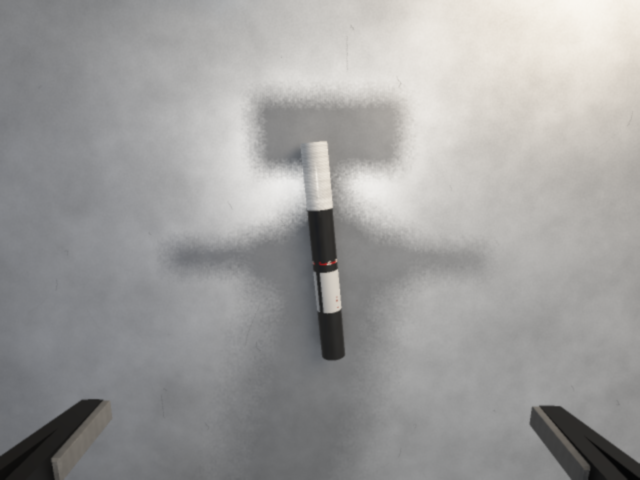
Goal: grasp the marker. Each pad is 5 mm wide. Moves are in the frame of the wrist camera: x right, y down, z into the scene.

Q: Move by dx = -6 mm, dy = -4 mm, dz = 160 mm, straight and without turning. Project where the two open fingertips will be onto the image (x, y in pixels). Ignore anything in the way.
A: (236, 293) and (383, 295)

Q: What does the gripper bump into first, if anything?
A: Nothing

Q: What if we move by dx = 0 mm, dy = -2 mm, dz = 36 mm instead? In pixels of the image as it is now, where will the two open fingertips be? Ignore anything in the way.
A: (172, 354) and (468, 358)

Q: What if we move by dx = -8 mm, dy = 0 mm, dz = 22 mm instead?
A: (124, 376) and (459, 380)
